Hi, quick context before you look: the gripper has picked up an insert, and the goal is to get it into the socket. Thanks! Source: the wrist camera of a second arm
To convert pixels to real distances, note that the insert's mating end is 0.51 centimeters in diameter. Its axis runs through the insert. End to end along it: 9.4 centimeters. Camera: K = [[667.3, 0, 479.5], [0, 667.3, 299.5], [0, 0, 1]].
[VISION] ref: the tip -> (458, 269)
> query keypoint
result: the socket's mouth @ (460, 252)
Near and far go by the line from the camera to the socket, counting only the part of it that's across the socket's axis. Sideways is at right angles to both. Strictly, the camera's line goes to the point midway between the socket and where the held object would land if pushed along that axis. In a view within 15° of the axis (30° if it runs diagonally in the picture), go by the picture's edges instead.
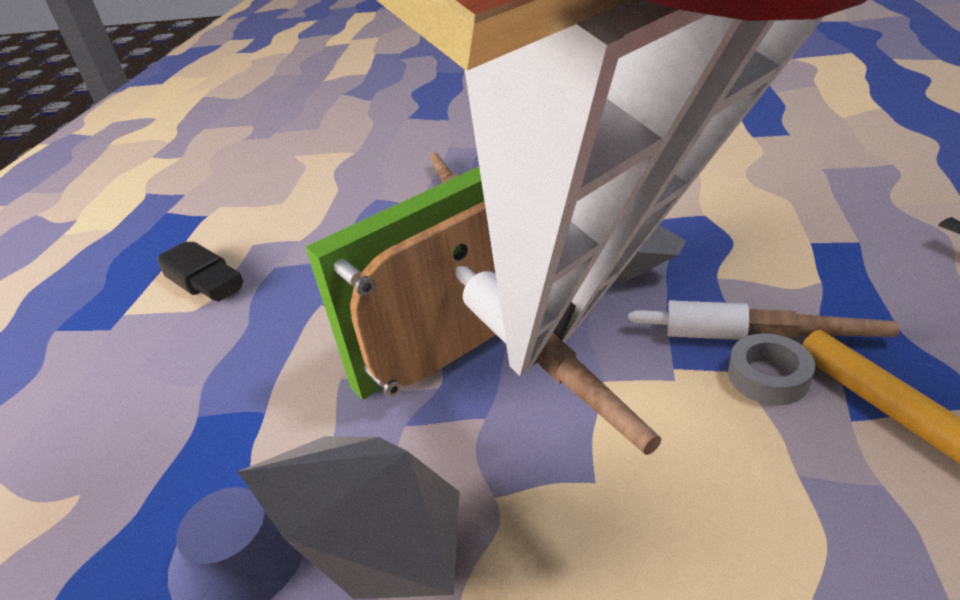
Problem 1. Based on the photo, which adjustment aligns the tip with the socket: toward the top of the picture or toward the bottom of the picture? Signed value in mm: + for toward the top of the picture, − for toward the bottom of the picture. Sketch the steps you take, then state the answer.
Tip at (458, 269), socket at (460, 252)
Gap along the axis ≈ 2.8 mm
Pushed straight in, it lands at (453, 266)
Its miss has a component of 15.3 px toward the bottom of the picture
Scale that way ≈ 2.93 px/mm
Offset = 15.3 / 2.93 = 5.2 mm
=> 5.2
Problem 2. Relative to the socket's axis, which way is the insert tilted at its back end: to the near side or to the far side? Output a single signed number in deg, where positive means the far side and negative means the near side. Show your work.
Tip at (458, 269)
50 mm back along its center line: (544, 347)
If it were straight, that would be at (560, 338)
The difference has a component of 7.3 px to the near side
At about 1.96 px/mm, that's 7.3 / 1.96 = 3.7 mm
Its back end leans asin(3.7 / 50) = 4° that way, so its tip points to the far side
=> -4
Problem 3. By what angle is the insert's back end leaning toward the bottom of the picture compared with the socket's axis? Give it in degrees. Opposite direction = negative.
5
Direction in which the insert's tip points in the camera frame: [-0.52, -0.48, 0.71]
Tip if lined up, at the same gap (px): (465, 255)
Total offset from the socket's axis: 5.3 mm
